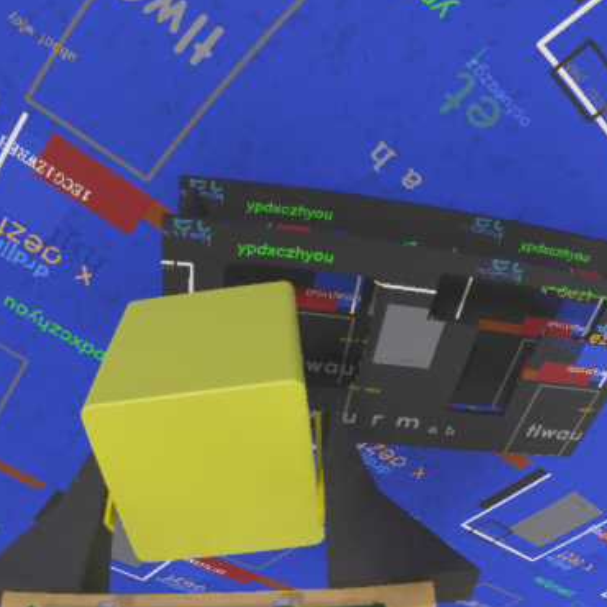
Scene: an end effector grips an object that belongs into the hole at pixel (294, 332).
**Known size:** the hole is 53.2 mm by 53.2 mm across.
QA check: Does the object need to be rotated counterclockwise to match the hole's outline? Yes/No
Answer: No

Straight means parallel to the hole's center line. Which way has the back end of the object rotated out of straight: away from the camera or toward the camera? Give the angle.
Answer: Toward the camera, 14°

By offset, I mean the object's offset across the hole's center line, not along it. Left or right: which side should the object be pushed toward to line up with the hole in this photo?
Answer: right

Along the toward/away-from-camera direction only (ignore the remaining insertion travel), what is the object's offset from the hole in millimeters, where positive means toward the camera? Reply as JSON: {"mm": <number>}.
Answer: {"mm": 21}

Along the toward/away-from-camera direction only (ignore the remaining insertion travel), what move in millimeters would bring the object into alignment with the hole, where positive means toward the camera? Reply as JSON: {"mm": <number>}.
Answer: {"mm": -21}

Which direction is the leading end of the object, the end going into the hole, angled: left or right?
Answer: left

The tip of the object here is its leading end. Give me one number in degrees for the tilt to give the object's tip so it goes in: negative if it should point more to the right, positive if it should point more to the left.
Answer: -3°
